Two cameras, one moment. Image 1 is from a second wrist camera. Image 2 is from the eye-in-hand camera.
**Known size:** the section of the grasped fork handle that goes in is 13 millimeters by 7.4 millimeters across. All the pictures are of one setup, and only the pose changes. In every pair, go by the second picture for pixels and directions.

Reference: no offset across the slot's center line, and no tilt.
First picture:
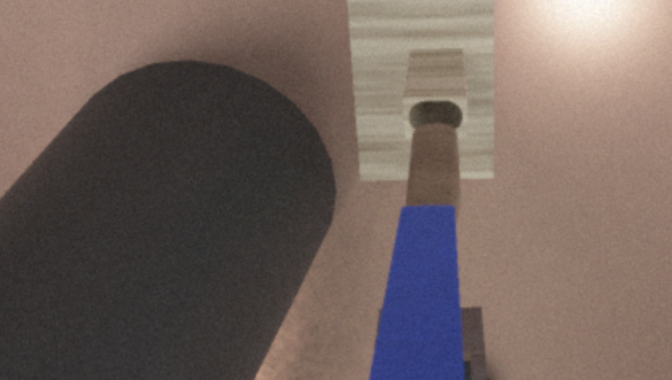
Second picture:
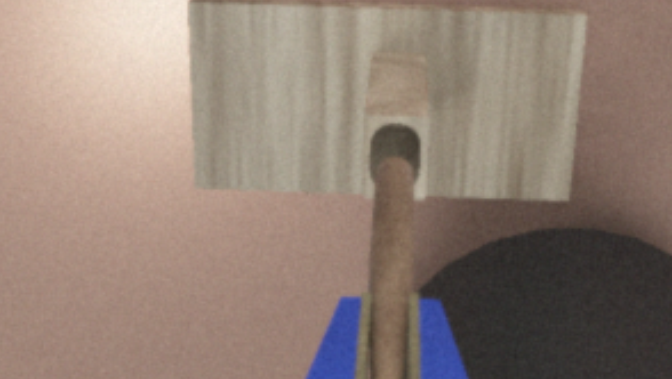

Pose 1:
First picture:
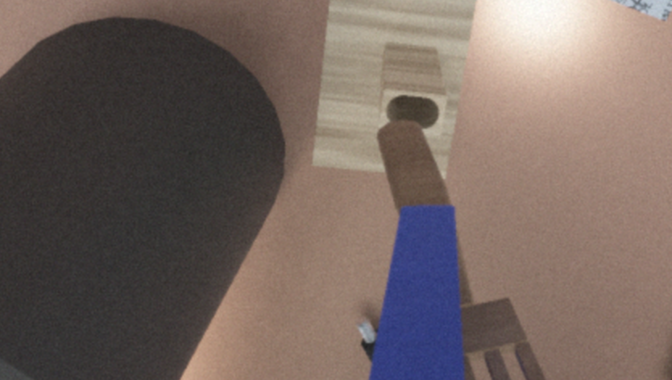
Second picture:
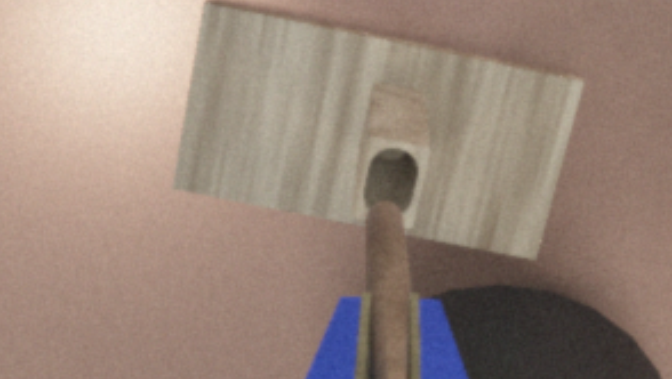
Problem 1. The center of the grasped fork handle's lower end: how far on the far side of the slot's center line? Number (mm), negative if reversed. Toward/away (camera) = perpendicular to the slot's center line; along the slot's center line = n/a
4.8
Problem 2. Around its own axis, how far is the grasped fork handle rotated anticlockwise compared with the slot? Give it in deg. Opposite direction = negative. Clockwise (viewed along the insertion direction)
12
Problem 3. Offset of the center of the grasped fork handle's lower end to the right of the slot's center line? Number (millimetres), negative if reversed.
-1.2

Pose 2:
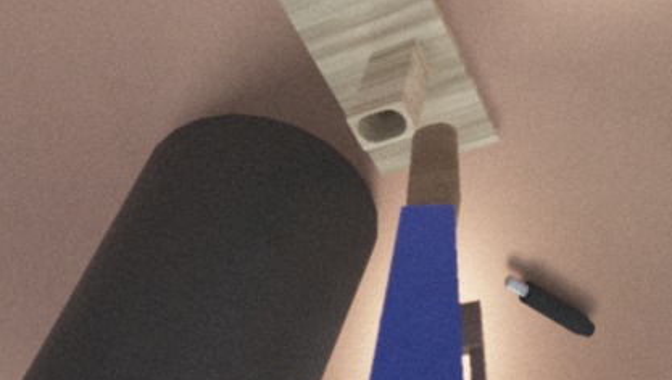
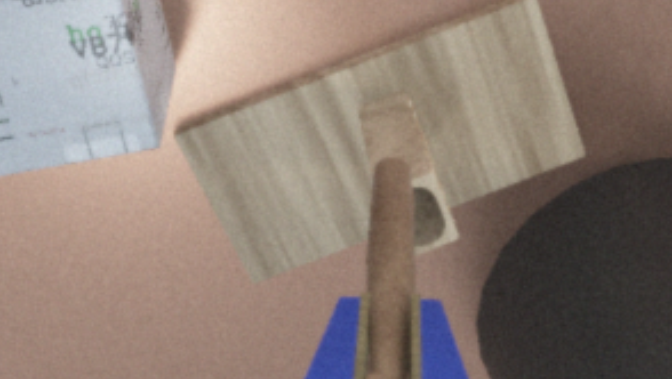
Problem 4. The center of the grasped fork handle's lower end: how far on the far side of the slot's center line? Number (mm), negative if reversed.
-19.6
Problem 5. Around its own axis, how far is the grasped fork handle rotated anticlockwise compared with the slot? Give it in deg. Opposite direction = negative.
-11
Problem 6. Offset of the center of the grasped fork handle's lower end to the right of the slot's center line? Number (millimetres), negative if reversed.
-2.7

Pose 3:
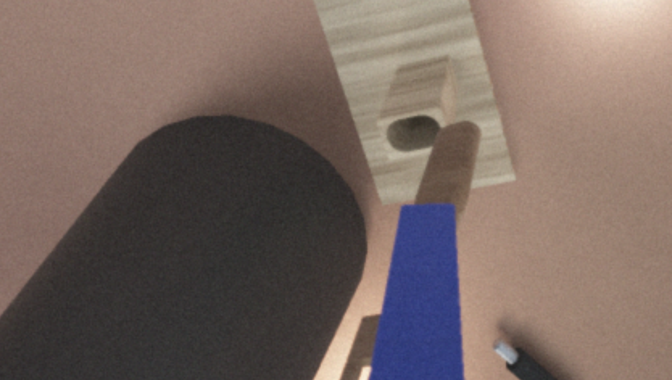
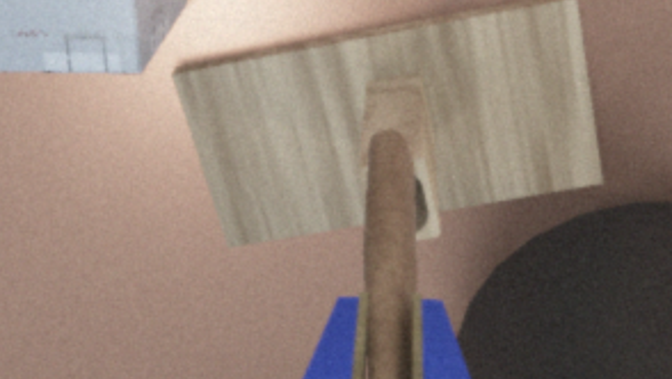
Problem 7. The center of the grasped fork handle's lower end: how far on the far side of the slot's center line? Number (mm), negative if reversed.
-13.8
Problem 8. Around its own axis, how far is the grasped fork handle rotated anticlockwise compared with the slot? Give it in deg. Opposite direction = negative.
4
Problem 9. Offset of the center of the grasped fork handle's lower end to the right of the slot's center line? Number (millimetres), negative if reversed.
-1.8

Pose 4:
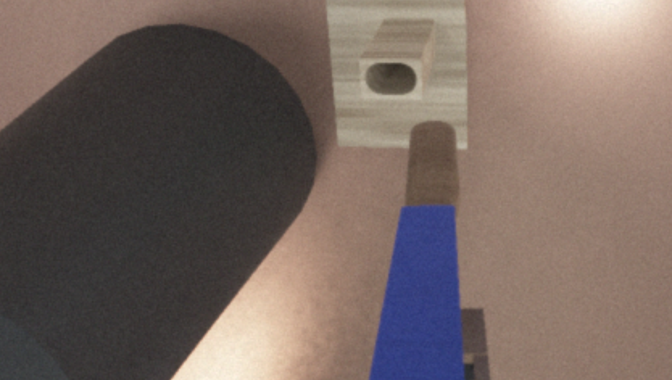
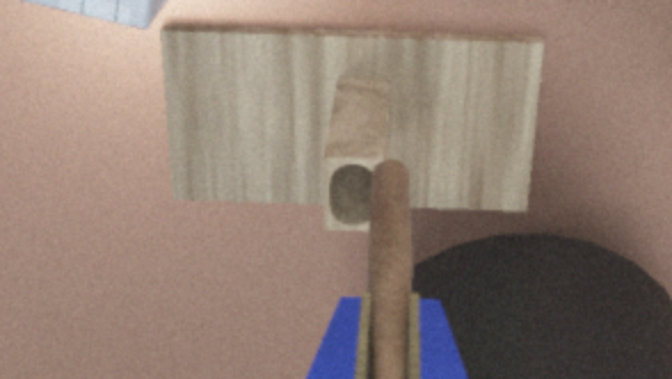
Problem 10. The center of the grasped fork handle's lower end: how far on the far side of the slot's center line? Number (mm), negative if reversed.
-15.1
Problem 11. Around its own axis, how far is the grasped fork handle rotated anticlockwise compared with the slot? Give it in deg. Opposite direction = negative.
0
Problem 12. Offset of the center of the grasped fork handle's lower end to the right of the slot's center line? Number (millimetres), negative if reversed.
7.6

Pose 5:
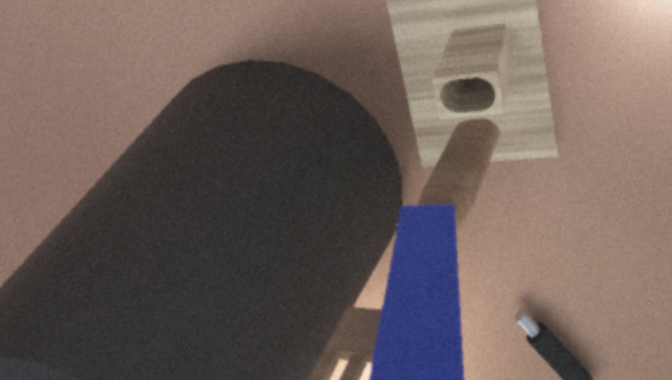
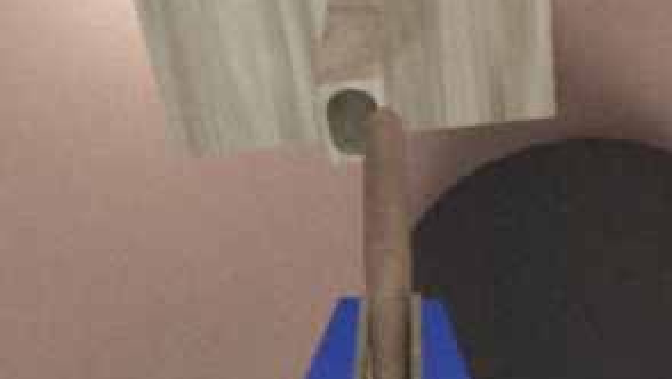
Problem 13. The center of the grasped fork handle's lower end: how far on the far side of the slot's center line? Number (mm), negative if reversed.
-4.5
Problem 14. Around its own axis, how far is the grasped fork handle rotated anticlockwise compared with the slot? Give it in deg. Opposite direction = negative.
-1
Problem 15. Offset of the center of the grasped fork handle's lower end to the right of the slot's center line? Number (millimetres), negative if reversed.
6.2
